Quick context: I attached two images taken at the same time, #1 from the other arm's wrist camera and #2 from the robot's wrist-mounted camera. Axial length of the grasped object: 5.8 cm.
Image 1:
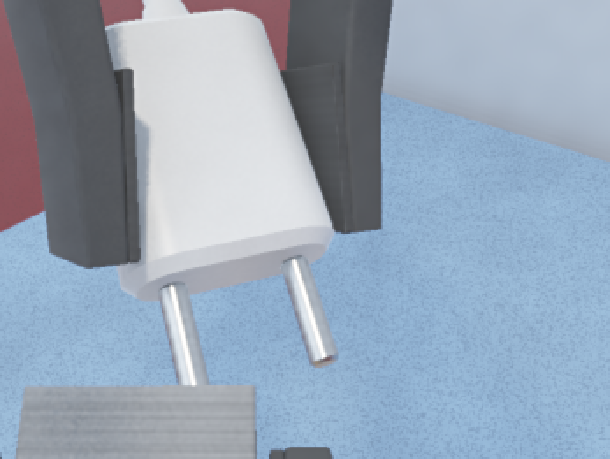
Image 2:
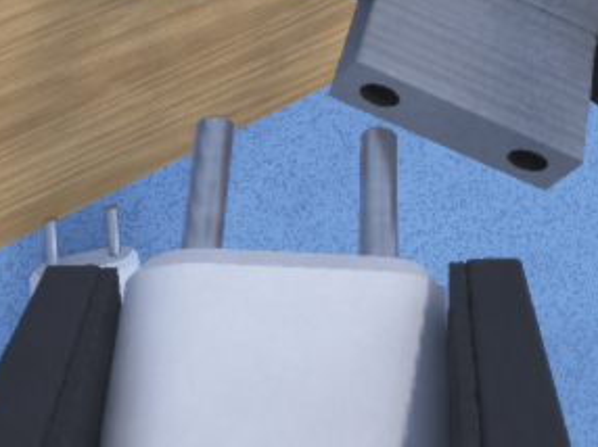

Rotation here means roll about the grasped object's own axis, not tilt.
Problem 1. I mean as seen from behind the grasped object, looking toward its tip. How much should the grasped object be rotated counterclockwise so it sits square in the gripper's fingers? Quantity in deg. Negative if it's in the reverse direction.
12
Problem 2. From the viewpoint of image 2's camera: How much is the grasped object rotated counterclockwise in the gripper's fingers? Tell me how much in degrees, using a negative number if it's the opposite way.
-12
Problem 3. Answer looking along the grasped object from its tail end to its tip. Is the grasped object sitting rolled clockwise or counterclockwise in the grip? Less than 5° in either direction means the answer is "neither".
clockwise
